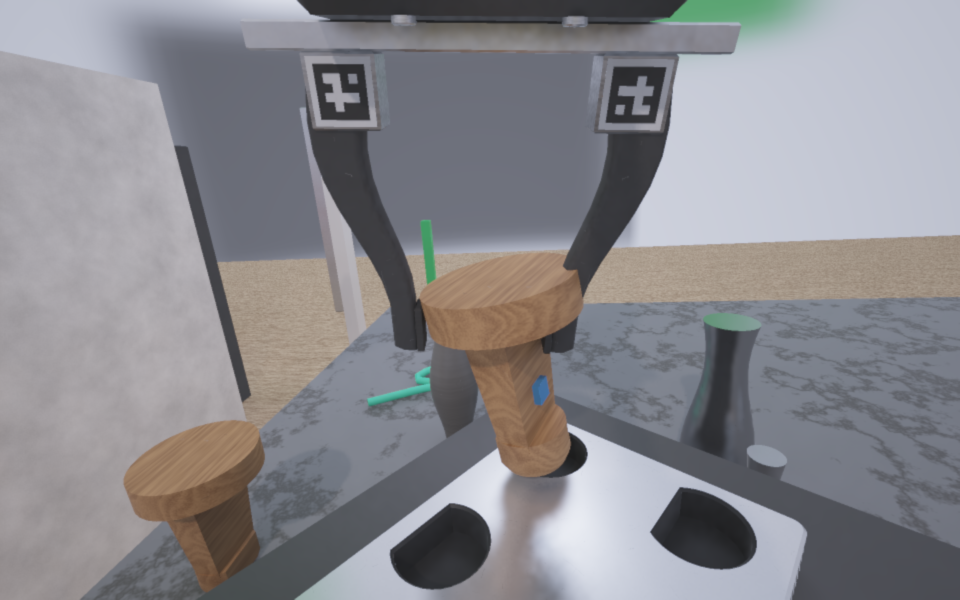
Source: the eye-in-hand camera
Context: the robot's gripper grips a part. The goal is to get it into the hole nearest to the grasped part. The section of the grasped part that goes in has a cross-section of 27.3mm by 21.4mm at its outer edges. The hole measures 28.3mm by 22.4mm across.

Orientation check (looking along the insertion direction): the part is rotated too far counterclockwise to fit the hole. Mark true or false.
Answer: True

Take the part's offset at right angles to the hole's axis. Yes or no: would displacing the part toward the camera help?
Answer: No

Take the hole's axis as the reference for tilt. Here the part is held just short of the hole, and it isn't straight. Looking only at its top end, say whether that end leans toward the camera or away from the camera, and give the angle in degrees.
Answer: Toward the camera, 3°

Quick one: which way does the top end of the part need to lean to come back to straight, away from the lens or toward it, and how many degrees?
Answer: Away from the lens, 3°

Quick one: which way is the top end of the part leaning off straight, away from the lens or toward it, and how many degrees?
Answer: Toward the lens, 3°

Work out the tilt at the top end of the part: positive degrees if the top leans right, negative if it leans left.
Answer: -8°

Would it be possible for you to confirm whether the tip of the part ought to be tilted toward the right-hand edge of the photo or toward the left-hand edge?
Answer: It ought to be tilted toward the left-hand edge.

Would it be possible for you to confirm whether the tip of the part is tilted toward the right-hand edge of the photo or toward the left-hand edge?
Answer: It is tilted toward the right-hand edge.

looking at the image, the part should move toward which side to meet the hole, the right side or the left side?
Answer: the right side

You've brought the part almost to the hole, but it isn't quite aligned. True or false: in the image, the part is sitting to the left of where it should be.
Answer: True
